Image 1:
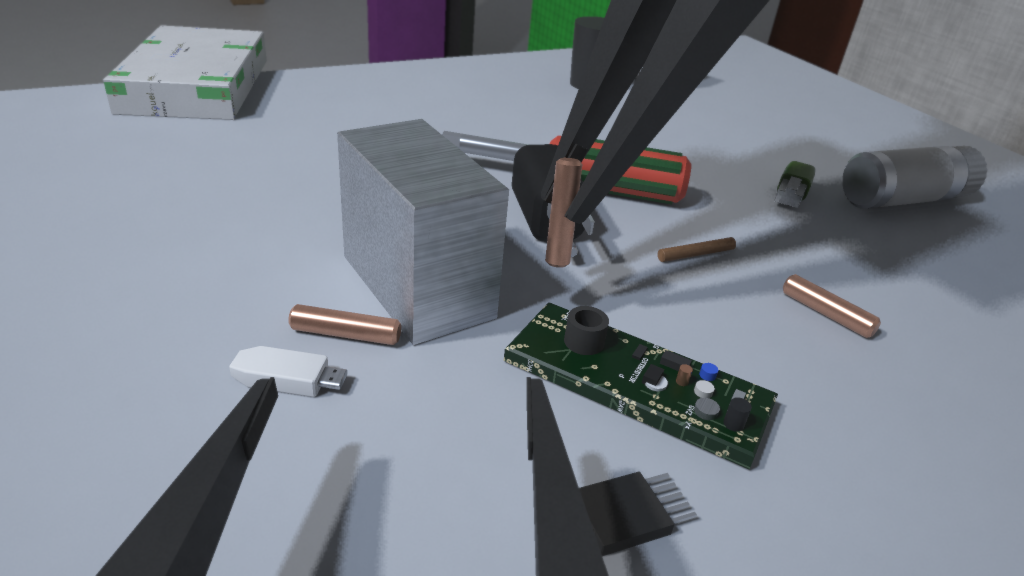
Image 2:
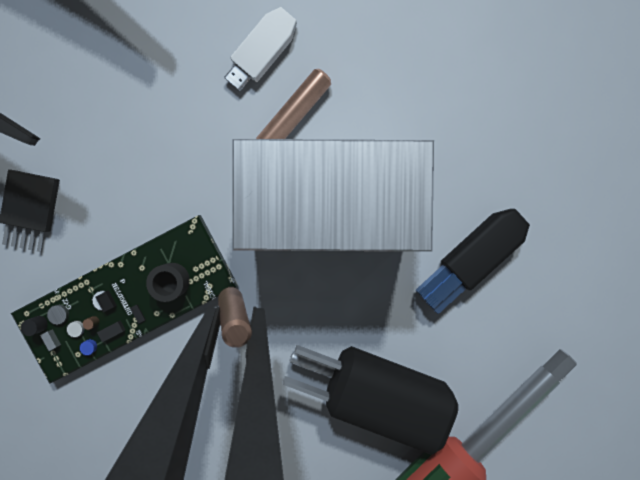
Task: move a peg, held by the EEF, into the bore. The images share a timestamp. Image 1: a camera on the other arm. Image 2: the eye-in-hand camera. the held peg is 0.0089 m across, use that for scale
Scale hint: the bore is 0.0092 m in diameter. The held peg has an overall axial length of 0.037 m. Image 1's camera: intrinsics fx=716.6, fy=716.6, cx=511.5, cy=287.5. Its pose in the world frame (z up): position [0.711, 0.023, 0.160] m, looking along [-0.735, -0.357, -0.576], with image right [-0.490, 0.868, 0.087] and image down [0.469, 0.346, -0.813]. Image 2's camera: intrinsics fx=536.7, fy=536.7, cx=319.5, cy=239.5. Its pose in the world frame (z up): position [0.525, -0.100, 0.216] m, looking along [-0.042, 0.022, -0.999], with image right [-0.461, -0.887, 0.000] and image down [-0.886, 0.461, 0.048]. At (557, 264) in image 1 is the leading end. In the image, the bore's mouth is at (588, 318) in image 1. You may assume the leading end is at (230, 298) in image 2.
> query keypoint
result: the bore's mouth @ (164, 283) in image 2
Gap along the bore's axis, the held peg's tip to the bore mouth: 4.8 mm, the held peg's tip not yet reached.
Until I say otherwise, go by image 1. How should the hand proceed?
Swing the peg's rear end 2° to the right and 15° nearer to the camera, pivoting on its leading end. Shift the peg 13.5 mm to the right and 21.8 mm nearer to the camera. Then push it straight in.
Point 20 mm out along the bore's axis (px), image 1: (598, 268)
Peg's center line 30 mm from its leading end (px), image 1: (567, 180)
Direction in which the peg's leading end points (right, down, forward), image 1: [-0.09, 0.93, 0.35]
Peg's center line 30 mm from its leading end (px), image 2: (235, 326)
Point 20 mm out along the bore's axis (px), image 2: (147, 291)
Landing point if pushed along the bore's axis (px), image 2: (232, 296)
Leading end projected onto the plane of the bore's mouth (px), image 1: (555, 275)

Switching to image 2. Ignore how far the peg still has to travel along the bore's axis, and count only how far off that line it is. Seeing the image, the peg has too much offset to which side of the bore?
The right
